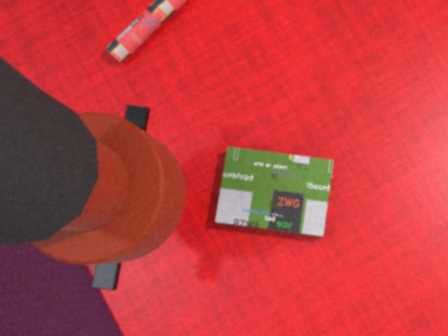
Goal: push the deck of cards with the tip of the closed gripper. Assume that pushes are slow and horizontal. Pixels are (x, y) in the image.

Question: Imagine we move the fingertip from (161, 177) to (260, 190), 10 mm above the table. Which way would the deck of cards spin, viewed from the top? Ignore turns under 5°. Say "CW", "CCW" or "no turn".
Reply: no turn
